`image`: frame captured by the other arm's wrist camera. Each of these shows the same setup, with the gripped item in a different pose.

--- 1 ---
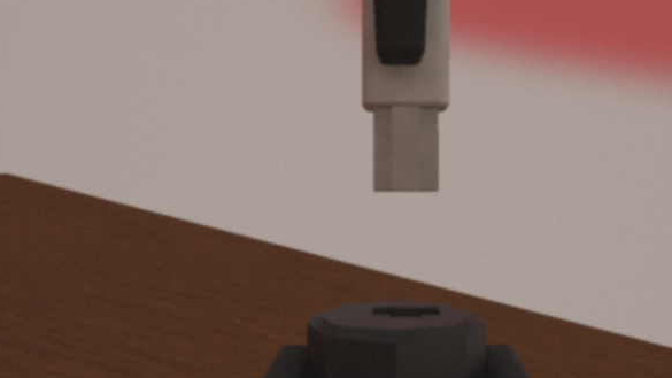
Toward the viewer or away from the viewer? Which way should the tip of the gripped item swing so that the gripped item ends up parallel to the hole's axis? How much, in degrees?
0.0 degrees
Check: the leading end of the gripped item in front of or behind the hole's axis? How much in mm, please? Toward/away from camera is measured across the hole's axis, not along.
0.0 mm
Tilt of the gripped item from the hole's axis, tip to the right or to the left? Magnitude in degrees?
0.0 degrees
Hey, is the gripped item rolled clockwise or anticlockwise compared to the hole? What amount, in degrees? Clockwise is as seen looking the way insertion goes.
0.0 degrees

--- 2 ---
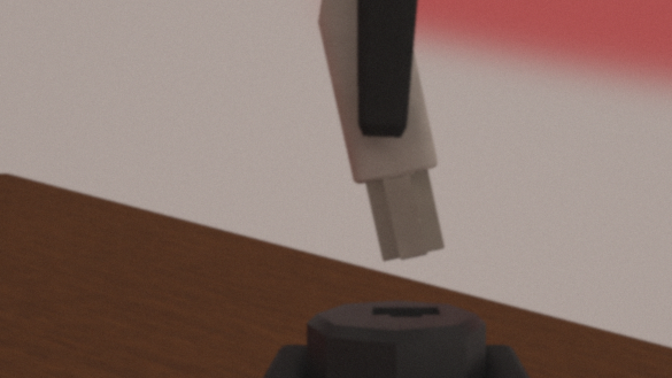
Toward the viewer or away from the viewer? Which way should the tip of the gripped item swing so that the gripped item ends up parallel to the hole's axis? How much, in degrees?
6.0 degrees toward
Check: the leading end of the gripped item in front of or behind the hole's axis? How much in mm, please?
4.3 mm behind
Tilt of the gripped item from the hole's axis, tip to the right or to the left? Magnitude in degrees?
12.2 degrees right
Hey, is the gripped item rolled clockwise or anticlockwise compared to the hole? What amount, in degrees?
1.1 degrees clockwise

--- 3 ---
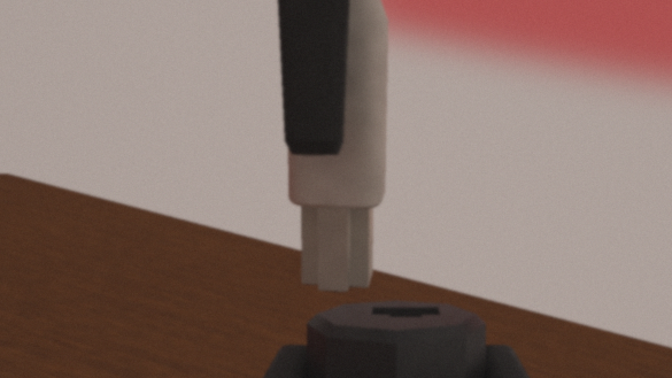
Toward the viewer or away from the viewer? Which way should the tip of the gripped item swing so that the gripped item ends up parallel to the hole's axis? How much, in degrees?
15.9 degrees toward
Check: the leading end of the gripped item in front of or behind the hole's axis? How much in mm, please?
2.2 mm in front
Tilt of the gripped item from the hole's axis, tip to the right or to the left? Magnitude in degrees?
0.7 degrees left
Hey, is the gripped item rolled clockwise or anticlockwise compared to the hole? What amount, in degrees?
4.3 degrees clockwise
